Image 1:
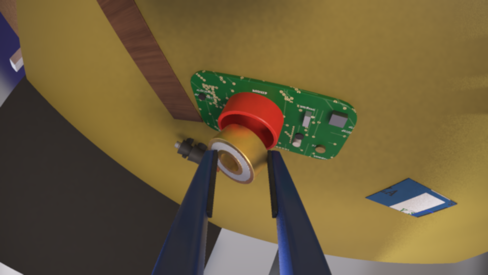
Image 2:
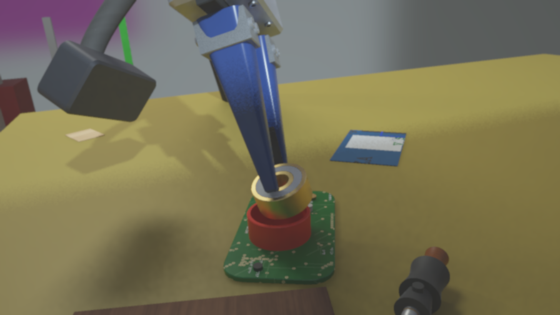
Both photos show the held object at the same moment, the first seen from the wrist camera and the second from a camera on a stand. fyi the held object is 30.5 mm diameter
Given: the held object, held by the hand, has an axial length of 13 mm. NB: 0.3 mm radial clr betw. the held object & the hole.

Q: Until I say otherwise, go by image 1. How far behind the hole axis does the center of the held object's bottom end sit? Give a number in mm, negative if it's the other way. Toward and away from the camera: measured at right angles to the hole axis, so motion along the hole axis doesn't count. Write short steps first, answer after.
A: Image 1: leading end at [244, 147], hole at [246, 133]
Image 2: leading end at [285, 199], hole at [278, 211]
Let g be the gap along the axis, d the offset away from image 1's camera, and s the offset to the right in image 1
s ≈ 2.1 mm
In image 1 it looks 7.7 mm out along the axis: 0.86 g + 0.52 d - 0.01 s = 7.7
In image 2 it looks 4.1 mm across the axis (right is positive): 0.91 d + 0.41 s = 4.1
Solving: g = 6.8 mm, d = 3.6 mm
So: 3.6
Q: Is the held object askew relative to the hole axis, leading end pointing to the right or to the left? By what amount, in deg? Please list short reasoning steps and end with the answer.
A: Leading end at [244, 147]
10 mm back along its center line: [233, 159]
If it were straight, that would be at [237, 163]
The difference has a component of 6.0 px to the left
At about 1.91 px/mm, that's 6.0 / 1.91 = 3.1 mm
Its rear end leans asin(3.1 / 10) = 18° that way, so its leading end points to the right
So: right, 18 degrees
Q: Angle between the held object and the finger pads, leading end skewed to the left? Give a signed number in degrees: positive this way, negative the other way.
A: -36
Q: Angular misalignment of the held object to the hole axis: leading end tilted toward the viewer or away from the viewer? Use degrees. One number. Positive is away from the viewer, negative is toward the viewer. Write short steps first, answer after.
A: Leading end at [244, 147]
10 mm back along its center line: [233, 159]
If it were straight, that would be at [237, 163]
The difference has a component of 1.0 px toward the viewer
At about 0.74 px/mm, that's 1.0 / 0.74 = 1.4 mm
Its rear end leans asin(1.4 / 10) = 8° that way, so its leading end points away from the viewer
So: 8
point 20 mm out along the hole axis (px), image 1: [233, 164]
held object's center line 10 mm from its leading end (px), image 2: [280, 185]
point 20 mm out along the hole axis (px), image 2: [276, 177]
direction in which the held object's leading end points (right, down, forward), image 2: [0.29, 0.79, 0.54]
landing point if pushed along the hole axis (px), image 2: [286, 210]
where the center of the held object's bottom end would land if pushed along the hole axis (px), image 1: [248, 137]
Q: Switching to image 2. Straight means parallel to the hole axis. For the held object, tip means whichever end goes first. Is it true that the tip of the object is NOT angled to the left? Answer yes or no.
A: yes
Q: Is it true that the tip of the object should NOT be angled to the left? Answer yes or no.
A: no
